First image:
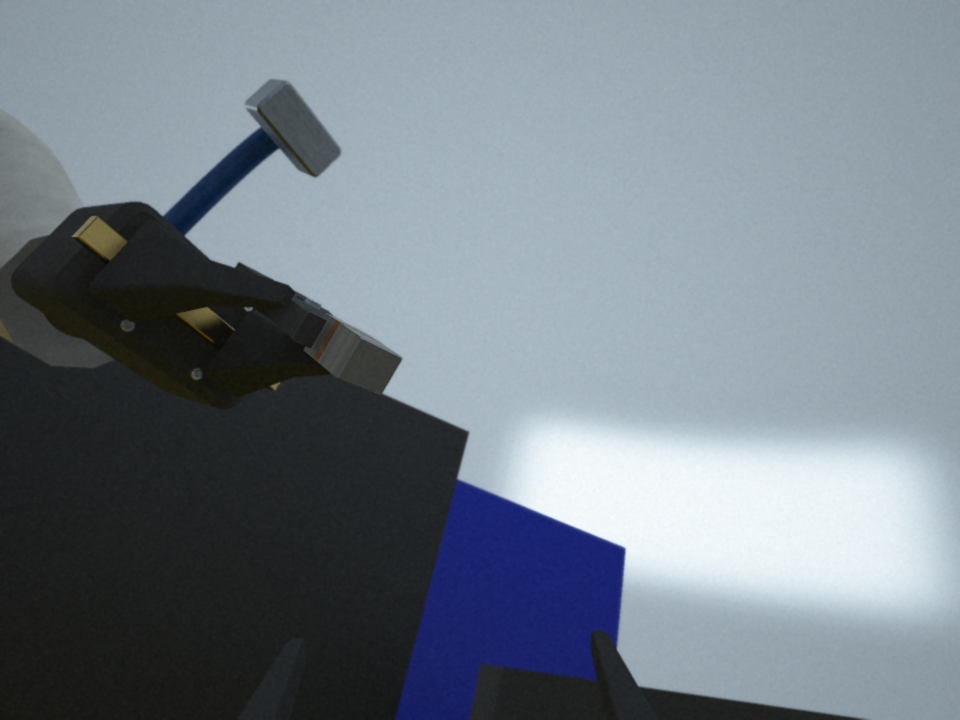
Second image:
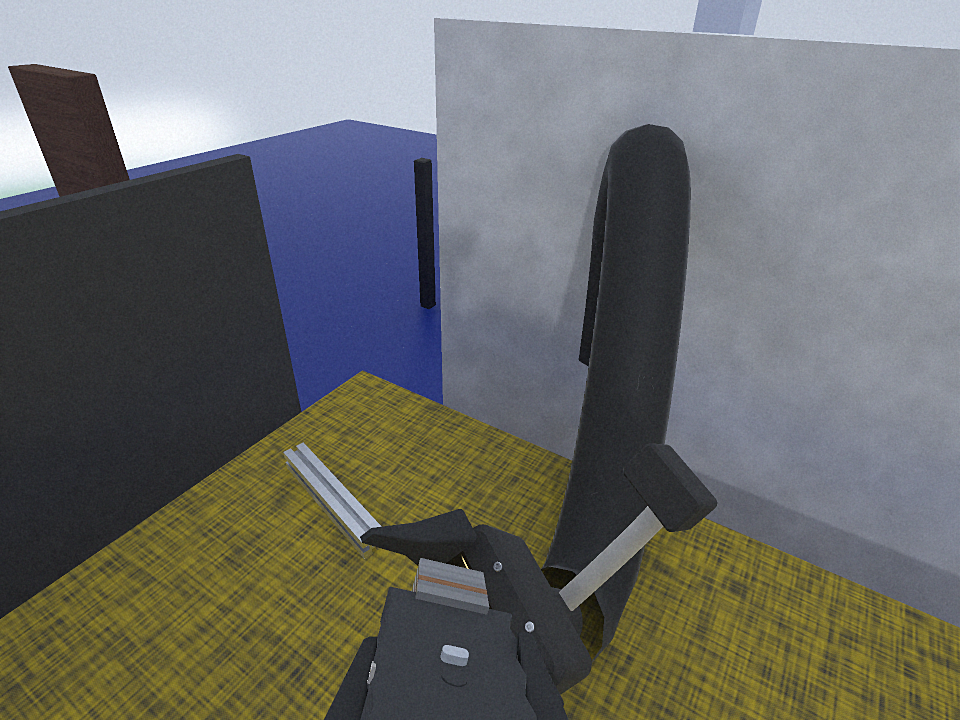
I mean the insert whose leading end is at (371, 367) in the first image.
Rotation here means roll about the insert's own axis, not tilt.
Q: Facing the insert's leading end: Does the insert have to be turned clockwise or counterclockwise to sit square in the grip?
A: clockwise
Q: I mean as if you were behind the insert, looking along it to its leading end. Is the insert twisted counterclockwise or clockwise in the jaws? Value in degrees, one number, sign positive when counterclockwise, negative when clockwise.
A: -16
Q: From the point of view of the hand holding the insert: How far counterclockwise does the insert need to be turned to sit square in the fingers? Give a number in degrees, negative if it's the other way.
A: 16
